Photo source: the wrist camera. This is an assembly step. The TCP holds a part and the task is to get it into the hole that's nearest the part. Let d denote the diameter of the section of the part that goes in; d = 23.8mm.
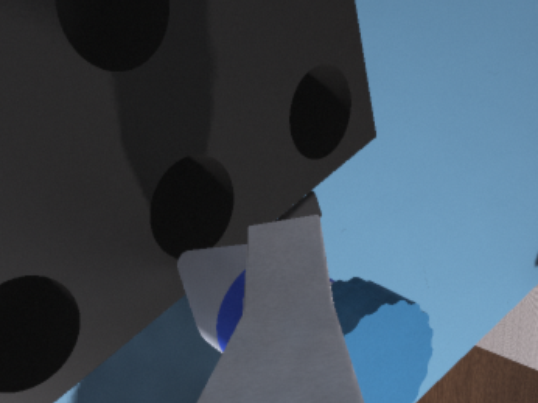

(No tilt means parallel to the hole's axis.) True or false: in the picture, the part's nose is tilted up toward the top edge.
True
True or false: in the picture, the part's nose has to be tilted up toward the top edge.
False
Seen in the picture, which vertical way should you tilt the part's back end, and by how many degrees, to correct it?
Up, 4.9°
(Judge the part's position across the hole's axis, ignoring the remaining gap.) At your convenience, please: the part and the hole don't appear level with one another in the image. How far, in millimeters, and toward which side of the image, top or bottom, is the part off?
Toward the bottom, 12 mm
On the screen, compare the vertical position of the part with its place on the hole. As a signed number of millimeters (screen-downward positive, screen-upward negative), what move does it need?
-12 mm
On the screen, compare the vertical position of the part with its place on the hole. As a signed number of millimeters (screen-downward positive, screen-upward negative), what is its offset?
+12 mm
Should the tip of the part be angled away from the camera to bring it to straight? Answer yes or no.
no
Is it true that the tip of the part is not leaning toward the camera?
Yes
